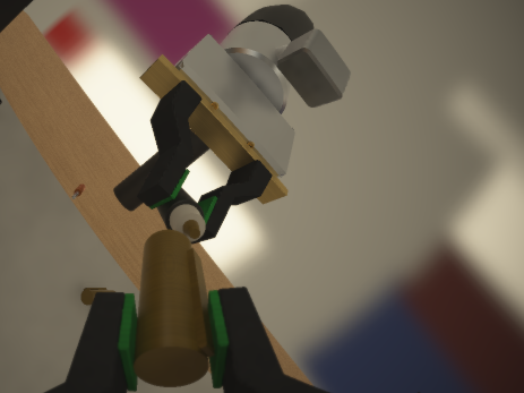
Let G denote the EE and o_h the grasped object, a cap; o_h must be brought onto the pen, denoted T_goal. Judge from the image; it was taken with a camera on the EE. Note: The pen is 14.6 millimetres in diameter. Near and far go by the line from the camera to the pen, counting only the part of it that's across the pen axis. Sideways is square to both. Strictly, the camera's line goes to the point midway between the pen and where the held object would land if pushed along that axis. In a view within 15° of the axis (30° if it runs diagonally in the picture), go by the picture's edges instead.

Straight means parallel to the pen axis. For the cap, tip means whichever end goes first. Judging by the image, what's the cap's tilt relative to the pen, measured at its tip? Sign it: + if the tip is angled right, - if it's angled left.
12°
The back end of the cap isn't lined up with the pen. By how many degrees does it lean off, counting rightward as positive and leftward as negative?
-12°
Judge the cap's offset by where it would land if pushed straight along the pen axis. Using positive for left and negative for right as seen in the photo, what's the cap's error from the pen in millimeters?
+12 mm
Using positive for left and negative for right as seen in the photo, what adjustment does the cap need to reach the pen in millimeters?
-12 mm
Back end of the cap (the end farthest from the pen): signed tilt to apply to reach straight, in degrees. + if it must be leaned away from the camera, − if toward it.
-5°
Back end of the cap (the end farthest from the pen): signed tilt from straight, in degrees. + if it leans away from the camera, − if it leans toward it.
5°
